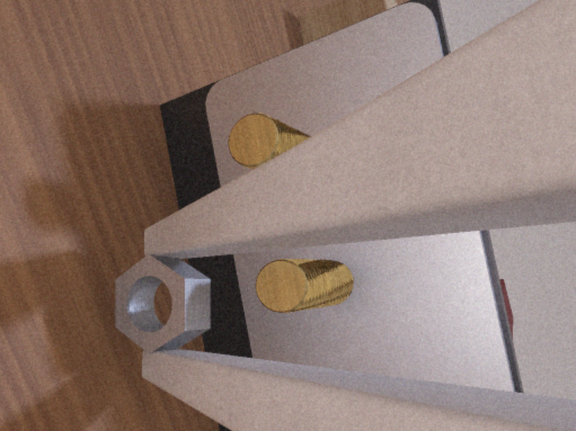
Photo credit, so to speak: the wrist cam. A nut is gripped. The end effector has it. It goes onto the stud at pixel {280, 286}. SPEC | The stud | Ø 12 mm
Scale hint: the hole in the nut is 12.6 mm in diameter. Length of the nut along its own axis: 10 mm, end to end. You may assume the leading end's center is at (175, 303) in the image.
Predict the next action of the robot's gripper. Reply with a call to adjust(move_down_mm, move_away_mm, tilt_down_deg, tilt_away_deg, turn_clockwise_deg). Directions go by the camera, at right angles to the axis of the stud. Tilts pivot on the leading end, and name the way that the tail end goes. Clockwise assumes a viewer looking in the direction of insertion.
adjust(-1.8, -24.3, 2, -5, 0)

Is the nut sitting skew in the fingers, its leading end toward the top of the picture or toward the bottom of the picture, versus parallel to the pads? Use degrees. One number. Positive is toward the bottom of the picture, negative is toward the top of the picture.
-2
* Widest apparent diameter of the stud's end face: 53 px
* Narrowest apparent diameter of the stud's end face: 51 px
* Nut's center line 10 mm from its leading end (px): (149, 304)
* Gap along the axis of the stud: 3.1 mm
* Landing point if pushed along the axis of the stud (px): (181, 302)
